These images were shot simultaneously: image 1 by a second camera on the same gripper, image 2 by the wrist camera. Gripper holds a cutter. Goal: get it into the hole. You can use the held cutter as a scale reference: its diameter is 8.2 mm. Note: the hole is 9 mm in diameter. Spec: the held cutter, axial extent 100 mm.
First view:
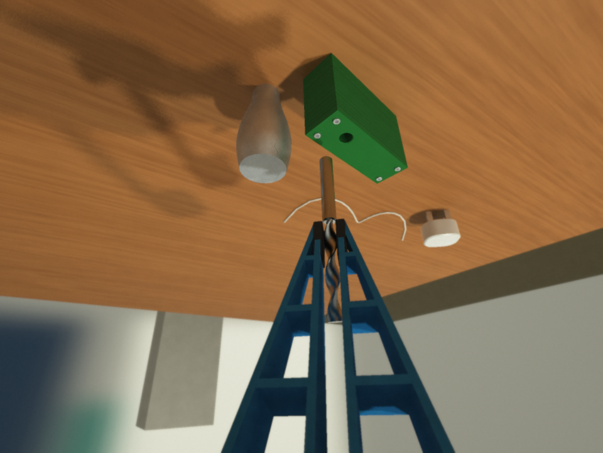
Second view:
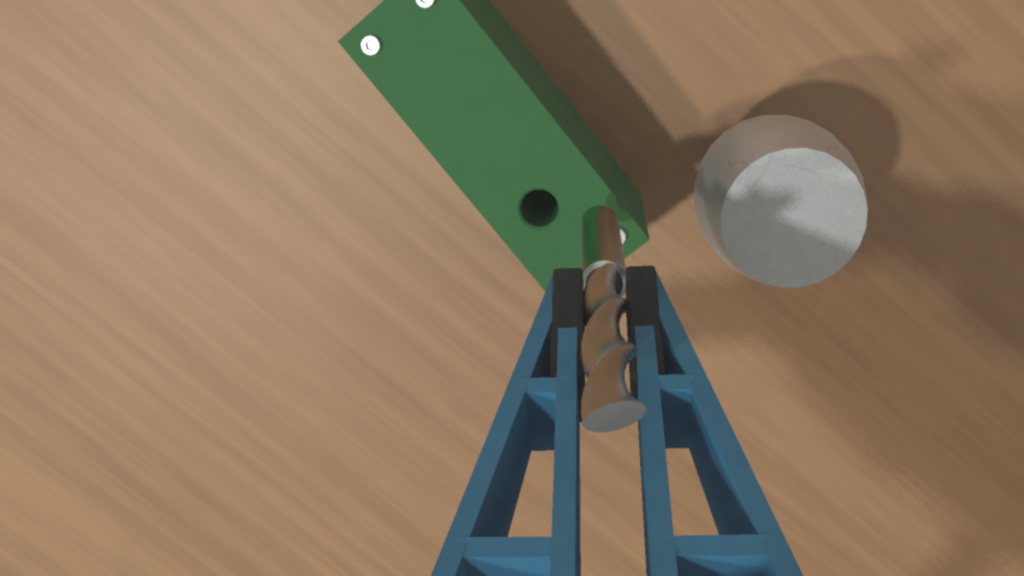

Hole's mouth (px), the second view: (539, 208)
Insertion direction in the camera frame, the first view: [-0.02, -0.89, 0.46]
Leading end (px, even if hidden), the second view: (599, 222)
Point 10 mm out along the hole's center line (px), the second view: (536, 218)
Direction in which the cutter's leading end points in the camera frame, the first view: [-0.01, -0.89, 0.46]
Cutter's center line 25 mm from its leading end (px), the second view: (602, 253)
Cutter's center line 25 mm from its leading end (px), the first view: (327, 192)
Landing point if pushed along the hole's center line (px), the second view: (599, 207)
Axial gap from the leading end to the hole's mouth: 15.0 mm
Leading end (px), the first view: (325, 159)
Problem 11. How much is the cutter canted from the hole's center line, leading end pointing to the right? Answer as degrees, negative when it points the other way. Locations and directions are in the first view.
1
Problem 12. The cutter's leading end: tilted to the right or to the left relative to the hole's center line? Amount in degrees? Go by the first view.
1 degree right
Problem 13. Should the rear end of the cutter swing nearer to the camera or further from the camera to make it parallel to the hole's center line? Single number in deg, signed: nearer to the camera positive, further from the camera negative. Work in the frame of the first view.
0
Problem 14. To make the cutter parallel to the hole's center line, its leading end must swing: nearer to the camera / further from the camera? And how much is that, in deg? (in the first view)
0 degrees
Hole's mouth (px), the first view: (345, 138)
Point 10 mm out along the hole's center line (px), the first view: (347, 150)
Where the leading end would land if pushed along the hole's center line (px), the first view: (324, 141)
